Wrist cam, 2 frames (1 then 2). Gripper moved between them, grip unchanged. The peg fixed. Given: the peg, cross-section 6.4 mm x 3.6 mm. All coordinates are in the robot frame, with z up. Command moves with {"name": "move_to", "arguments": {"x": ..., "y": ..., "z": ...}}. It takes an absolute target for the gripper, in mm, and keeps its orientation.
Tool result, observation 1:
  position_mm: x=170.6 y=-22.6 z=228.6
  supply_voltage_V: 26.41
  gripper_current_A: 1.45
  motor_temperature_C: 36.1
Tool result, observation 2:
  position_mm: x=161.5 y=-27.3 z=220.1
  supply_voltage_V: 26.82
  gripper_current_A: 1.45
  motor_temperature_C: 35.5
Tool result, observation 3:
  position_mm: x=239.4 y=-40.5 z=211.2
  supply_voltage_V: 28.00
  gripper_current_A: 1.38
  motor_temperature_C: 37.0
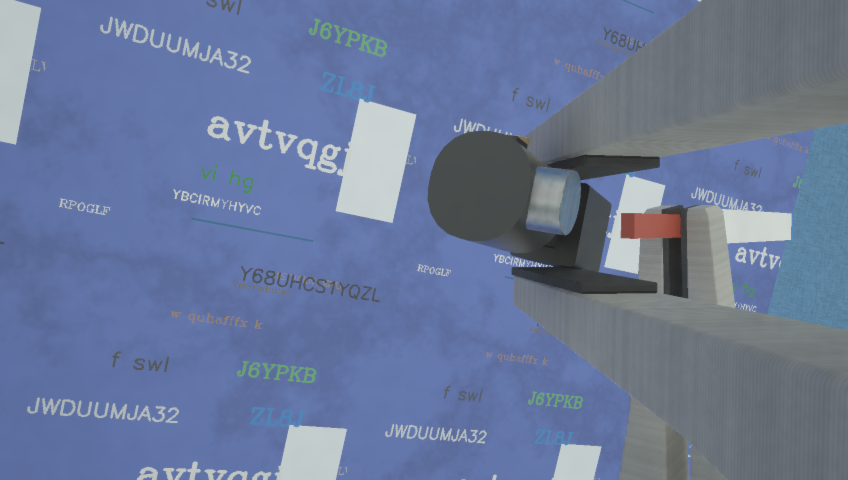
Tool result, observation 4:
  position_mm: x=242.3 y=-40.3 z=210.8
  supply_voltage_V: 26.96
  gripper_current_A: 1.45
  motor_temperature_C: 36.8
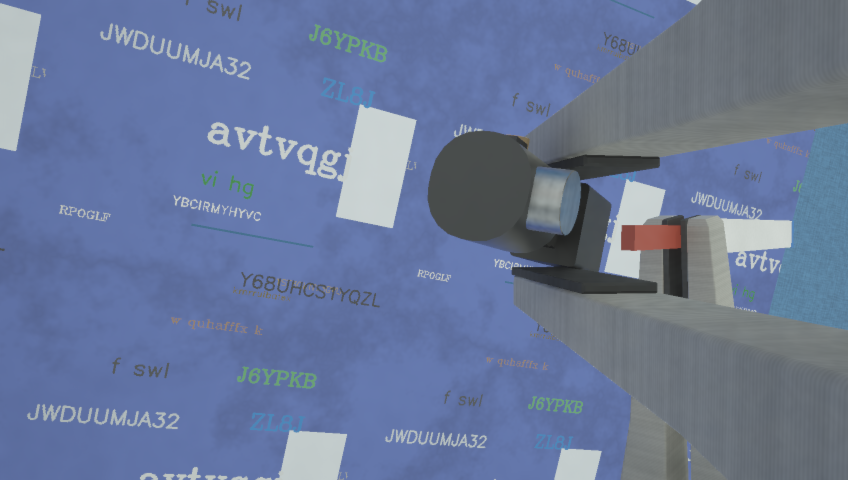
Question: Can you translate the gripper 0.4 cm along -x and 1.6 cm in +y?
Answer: {"name": "move_to", "arguments": {"x": 238.3, "y": -24.3, "z": 210.8}}
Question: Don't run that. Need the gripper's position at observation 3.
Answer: x=239.4 y=-40.5 z=211.2
